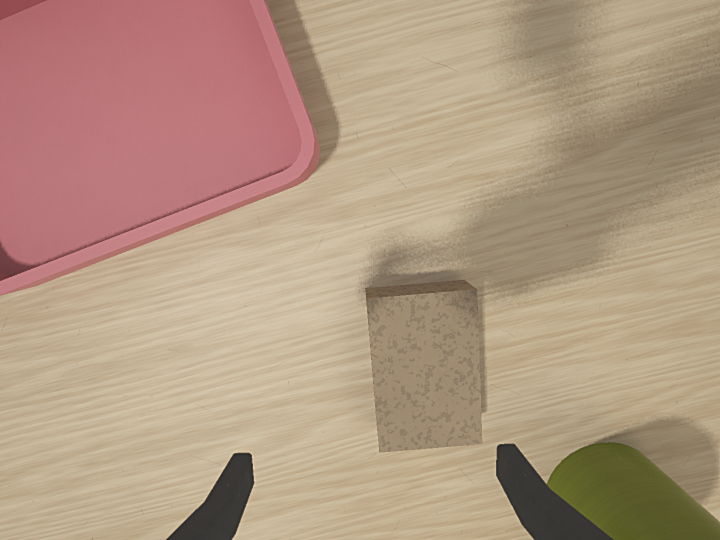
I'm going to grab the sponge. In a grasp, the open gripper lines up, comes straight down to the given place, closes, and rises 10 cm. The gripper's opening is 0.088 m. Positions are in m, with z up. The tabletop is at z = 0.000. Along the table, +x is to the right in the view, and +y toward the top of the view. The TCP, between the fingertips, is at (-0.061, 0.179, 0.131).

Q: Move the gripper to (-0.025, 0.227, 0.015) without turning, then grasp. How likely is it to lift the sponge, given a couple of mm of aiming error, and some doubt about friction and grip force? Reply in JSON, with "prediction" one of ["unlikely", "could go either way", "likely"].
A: {"prediction": "unlikely"}

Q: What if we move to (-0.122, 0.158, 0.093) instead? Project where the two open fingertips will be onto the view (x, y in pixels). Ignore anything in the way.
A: (143, 457) and (333, 451)

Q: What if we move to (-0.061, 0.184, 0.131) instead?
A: (252, 456) and (497, 448)

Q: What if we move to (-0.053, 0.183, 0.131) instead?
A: (274, 460) and (517, 452)

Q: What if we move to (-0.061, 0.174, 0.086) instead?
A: (277, 416) and (462, 410)

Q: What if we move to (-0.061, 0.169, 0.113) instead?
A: (265, 462) and (479, 455)

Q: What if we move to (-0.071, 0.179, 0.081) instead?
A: (257, 401) and (439, 395)
